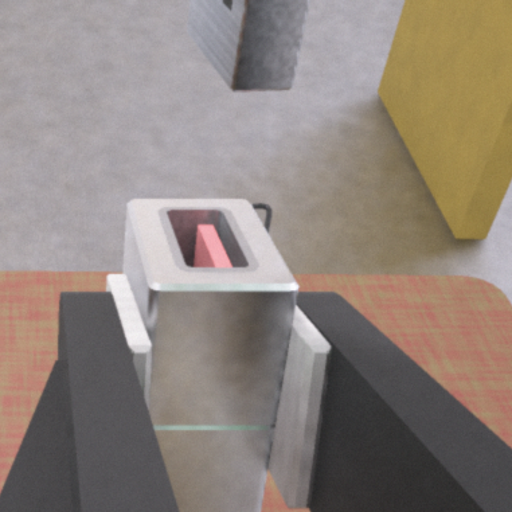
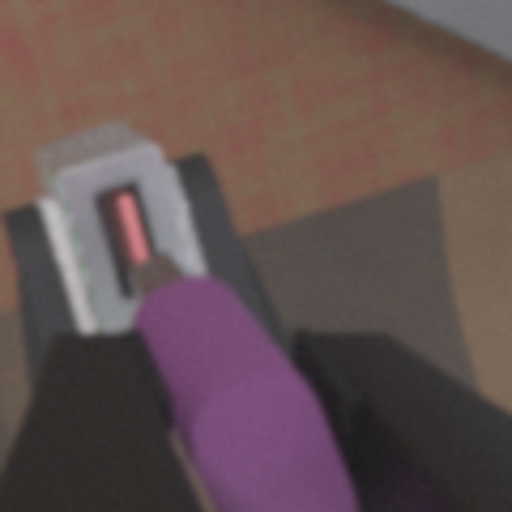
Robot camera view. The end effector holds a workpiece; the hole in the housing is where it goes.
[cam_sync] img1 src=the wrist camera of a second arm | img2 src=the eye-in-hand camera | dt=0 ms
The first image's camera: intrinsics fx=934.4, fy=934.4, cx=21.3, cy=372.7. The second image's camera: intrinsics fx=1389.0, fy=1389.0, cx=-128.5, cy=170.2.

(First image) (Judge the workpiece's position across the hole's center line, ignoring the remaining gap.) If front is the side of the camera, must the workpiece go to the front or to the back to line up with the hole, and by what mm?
To the back, 3.8 mm.

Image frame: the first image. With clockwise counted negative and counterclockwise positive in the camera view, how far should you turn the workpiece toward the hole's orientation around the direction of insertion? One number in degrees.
-7°

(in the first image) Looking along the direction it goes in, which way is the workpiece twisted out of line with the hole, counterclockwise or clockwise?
It's twisted 7° counterclockwise out of line.

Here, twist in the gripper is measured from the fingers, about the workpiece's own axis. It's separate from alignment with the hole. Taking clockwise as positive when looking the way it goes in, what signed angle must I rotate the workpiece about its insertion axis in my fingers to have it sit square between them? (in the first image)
25°

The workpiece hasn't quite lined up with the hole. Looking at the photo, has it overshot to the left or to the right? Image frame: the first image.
It has overshot to the right.

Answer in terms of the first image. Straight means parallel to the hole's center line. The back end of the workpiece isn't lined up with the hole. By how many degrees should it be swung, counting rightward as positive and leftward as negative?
-2°

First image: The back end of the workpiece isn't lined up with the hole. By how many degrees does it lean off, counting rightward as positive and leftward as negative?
+2°

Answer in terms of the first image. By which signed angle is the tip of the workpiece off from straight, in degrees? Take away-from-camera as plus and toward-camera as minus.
+8°

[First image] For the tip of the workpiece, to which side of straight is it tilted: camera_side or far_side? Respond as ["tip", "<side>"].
["tip", "far_side"]

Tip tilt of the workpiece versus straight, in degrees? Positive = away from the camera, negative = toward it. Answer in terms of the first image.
+8°
